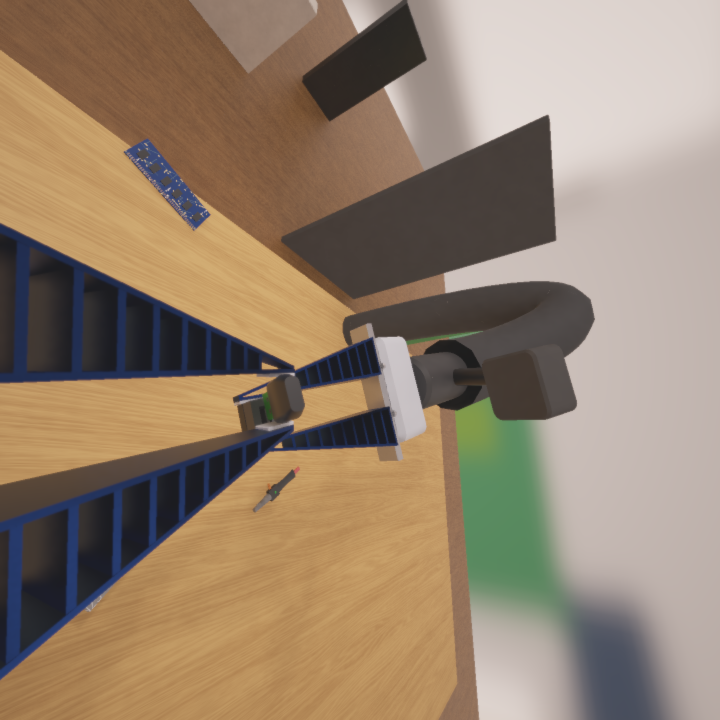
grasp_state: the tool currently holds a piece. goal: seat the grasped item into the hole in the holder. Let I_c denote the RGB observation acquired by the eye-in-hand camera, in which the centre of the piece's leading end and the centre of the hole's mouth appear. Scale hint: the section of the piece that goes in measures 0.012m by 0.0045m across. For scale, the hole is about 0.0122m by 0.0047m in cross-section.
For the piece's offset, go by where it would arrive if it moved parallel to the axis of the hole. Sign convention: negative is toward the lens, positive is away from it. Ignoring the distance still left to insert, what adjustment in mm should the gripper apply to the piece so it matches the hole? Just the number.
-1.1
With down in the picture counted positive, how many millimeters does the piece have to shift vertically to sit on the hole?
5.0 mm
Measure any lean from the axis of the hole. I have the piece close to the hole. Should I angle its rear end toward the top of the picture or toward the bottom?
Bottom
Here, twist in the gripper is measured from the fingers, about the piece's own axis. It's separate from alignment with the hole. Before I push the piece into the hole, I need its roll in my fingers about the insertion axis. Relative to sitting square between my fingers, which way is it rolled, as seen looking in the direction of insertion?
Counterclockwise
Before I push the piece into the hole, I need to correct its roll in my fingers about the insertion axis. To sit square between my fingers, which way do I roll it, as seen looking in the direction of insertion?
Clockwise
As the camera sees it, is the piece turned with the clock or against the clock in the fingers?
against
